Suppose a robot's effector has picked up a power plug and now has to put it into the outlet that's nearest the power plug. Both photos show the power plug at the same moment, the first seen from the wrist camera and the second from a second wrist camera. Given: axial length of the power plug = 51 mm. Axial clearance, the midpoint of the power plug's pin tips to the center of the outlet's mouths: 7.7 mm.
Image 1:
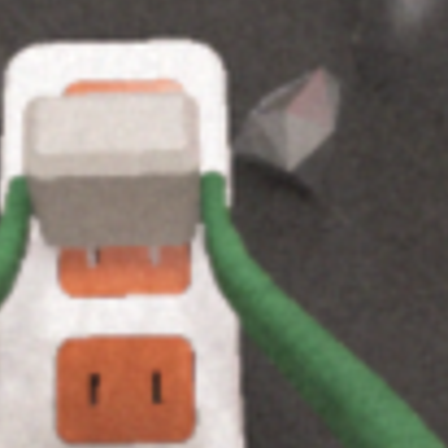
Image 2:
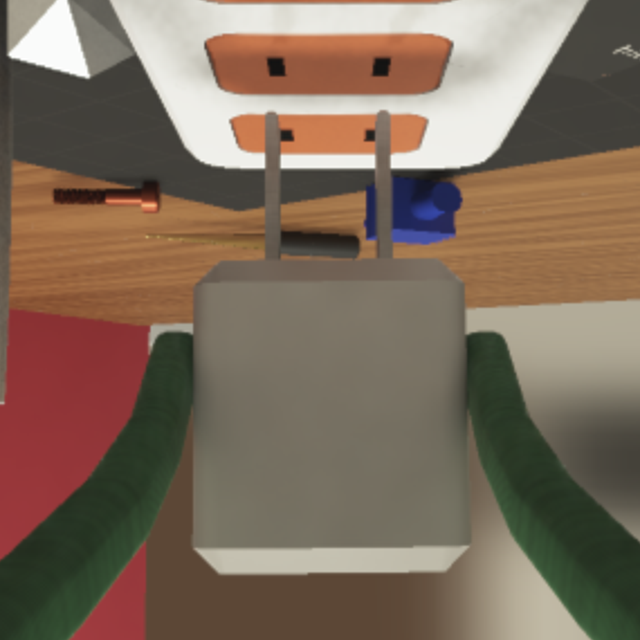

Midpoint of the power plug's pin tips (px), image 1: [124, 252]
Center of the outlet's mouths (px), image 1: [124, 247]
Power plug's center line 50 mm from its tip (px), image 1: [110, 127]
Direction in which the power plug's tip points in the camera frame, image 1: [0.03, 0.42, 0.91]
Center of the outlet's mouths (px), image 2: [328, 67]
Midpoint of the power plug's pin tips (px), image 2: [327, 118]
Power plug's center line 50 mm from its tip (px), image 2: [332, 557]
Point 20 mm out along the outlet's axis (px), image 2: [328, 230]
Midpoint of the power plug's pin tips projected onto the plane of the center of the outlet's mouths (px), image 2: [327, 53]
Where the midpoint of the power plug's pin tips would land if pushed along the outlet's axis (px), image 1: [125, 267]
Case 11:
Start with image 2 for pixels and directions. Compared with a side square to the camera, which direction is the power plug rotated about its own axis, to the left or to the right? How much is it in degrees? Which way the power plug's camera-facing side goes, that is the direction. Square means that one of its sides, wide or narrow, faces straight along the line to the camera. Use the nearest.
0.0°
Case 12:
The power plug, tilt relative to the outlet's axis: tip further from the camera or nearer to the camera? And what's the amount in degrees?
Further, 0.6°
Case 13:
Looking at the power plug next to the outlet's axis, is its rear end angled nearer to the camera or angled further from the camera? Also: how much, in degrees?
Nearer, 0.6°
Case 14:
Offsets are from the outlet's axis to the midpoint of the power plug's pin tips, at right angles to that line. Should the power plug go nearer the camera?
No
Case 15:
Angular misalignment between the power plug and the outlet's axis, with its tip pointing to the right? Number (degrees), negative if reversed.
-0.6
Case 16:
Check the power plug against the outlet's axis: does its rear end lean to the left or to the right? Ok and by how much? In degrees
Right, 0.6°
